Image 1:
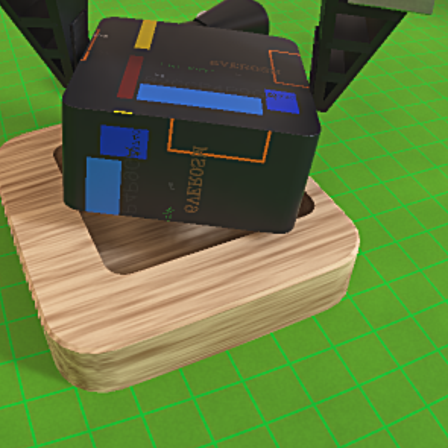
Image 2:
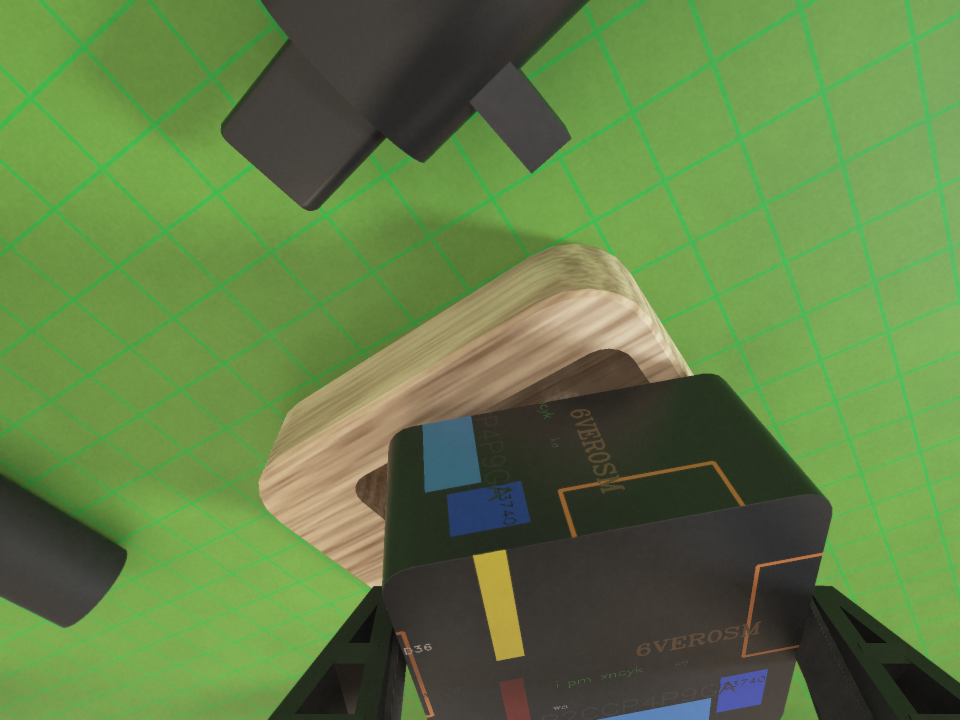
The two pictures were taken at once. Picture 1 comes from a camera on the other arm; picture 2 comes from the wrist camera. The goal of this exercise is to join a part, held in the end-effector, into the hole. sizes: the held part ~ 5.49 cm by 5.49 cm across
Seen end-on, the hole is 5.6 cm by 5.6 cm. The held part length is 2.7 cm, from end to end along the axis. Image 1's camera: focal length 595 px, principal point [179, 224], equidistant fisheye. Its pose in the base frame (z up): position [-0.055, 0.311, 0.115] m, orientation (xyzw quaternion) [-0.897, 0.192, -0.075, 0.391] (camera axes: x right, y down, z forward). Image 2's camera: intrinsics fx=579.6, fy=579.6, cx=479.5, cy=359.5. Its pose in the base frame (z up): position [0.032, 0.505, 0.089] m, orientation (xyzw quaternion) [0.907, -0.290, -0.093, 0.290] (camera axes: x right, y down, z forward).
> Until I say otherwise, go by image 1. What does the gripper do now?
Swing the part's rear end 7° left and 3° toward the camera, pivoting on its leading end. Roll it 27° counterclockwise, as seen from its rear end. Shift the part 2 mm left and 2 mm toward the camera. Then push it straight in.

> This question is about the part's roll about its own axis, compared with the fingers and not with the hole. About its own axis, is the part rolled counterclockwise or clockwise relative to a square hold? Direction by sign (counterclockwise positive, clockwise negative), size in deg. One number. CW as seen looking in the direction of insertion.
8

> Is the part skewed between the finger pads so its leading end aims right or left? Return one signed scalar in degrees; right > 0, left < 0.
-6
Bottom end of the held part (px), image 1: [184, 156]
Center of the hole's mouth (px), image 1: [176, 175]
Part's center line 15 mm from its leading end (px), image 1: [190, 107]
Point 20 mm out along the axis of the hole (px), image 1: [174, 112]
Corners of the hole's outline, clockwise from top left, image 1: [49, 147], [222, 103], [322, 210], [111, 280]
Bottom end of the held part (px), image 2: [568, 522]
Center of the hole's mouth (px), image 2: [555, 510]
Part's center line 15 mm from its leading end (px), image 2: [591, 594]
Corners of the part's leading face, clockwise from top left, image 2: [382, 431], [730, 368], [708, 591], [444, 641]
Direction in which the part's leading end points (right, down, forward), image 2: [-0.11, -0.51, 0.85]
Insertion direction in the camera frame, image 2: [0.00, -0.58, 0.81]
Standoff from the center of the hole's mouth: 5 mm
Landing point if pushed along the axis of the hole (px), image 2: [565, 502]
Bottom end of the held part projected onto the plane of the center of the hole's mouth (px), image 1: [184, 171]

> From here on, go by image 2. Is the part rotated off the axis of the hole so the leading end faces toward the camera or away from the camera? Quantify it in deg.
3° away

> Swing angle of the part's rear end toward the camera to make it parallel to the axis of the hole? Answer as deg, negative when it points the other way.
-3

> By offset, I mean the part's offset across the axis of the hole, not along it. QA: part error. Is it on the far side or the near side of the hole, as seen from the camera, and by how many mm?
Near side, 2 mm

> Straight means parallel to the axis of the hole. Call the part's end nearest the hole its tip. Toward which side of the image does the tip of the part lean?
Left
